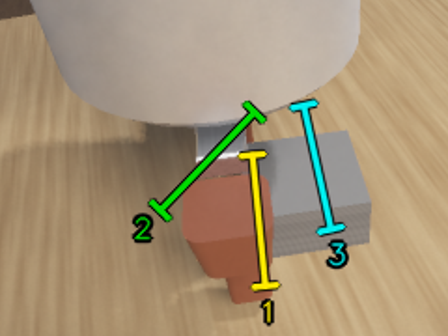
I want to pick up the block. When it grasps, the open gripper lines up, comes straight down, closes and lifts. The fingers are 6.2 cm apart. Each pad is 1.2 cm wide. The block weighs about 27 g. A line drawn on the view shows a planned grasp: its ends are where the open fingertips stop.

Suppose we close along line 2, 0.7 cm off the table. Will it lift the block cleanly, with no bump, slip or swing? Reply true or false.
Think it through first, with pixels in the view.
Open fingertips: (160, 210) and (254, 112)
Way in: clear.
Between the pads: nothing. They close 0.9 cm to the side of it.
Answer: false
